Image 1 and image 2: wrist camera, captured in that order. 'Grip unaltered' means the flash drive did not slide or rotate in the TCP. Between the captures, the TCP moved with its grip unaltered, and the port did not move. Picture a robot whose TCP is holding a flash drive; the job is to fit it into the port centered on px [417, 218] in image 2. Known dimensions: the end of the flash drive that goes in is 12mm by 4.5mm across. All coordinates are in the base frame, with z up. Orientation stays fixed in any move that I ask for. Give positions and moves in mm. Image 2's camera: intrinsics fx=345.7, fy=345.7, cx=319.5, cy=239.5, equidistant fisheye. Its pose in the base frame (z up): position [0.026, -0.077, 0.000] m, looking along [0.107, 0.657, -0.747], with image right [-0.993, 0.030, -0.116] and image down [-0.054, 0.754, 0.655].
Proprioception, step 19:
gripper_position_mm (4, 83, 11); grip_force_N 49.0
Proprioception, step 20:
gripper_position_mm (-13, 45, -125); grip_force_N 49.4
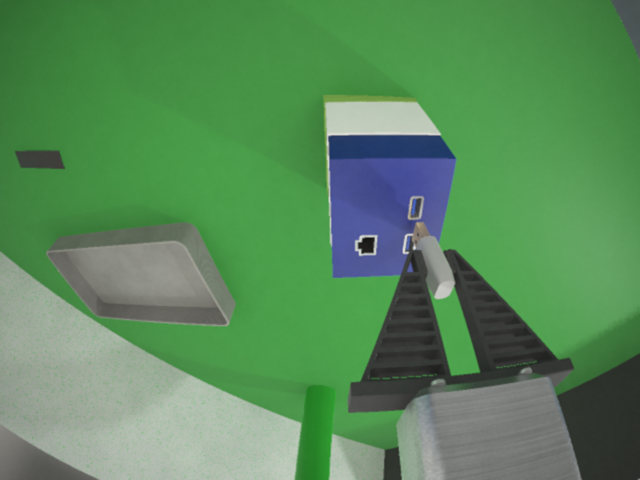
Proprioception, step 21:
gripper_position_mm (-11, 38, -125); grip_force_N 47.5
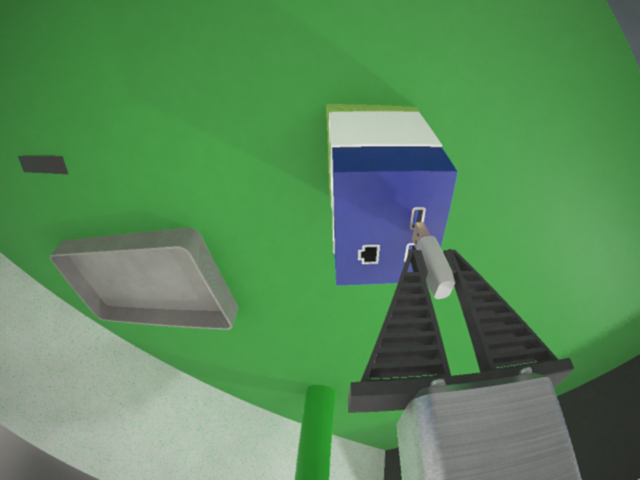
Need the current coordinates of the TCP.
(-11, 38, -125)
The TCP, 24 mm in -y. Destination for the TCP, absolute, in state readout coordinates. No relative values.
(-11, 14, -125)
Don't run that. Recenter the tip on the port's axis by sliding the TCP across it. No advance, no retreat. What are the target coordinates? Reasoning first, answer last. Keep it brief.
Now at (-11, 38, -125)
Move by (0, -5, 0)
x: -11 + 0 = -11
y: 38 - 5 = 33
z: -125 + 0 = -125
Final answer: (-11, 33, -125)
